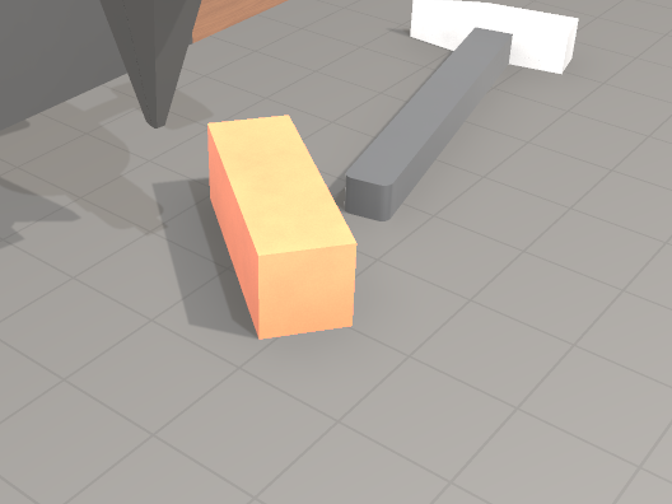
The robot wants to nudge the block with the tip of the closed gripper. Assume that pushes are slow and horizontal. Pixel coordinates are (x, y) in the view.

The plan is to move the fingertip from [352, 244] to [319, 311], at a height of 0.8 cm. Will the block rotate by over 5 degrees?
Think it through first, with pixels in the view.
In the view, it goes mostly down.
The center of mass is at [275, 218]. Projected to the push's height, it's at [275, 242].
The push's line passes right of the center of mass.
Pushing down, right of the center of mass, turns it clockwise.
Answer: Yes.
